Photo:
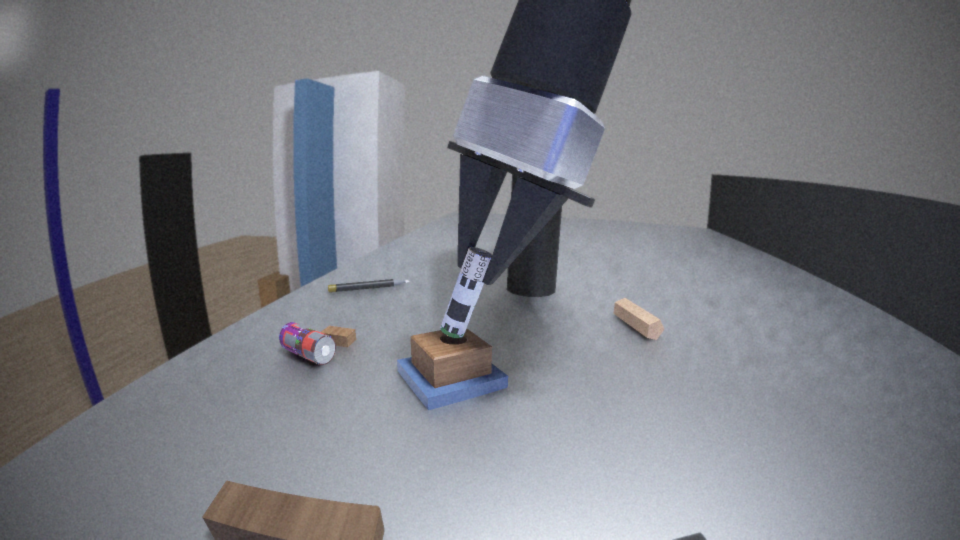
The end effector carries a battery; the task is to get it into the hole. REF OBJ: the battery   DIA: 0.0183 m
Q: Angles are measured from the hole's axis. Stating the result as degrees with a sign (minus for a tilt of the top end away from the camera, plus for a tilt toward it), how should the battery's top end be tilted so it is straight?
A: -6°
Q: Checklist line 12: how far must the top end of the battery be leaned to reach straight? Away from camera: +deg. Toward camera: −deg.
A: 6°
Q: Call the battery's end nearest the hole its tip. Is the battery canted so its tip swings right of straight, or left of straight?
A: Left
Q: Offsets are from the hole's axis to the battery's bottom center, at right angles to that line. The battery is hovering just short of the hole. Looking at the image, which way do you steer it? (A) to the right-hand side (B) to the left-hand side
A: A
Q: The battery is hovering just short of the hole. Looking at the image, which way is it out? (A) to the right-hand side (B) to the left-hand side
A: B
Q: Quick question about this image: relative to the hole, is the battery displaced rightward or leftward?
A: It's displaced leftward.
